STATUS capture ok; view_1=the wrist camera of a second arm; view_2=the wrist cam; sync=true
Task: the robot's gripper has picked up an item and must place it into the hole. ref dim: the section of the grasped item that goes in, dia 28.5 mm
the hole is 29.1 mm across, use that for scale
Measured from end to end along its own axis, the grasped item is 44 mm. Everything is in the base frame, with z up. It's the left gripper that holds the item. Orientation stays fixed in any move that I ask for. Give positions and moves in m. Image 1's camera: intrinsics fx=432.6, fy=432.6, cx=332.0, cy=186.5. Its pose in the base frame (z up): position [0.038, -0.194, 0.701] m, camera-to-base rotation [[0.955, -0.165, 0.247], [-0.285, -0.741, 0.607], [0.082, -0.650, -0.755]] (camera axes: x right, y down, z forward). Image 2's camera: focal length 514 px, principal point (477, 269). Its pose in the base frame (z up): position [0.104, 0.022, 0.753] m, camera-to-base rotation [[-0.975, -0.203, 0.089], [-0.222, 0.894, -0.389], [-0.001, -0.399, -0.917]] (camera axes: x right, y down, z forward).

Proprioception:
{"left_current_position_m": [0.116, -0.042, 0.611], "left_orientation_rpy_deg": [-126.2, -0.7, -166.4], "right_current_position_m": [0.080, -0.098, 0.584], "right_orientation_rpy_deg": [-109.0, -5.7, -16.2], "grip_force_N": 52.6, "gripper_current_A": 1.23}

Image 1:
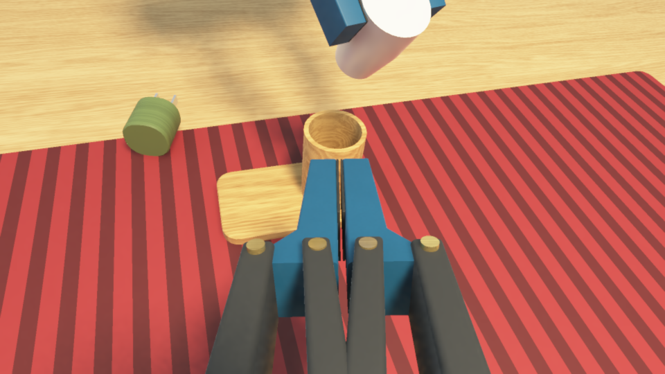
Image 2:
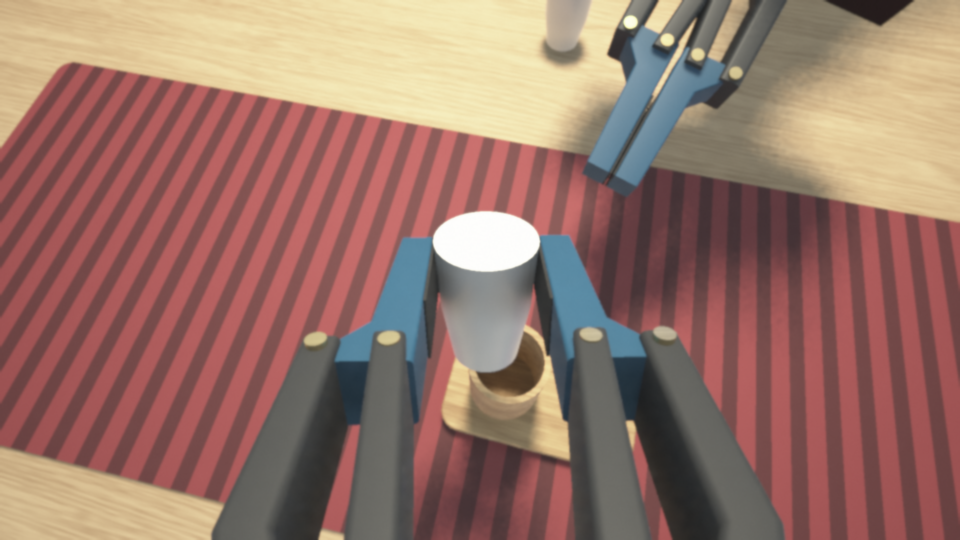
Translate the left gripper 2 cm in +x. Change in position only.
[0.020, 0.000, 0.000]

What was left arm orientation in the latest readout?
[-126.2, -0.7, -166.4]

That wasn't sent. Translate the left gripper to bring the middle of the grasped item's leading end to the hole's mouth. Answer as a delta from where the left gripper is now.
[-0.009, -0.007, -0.039]
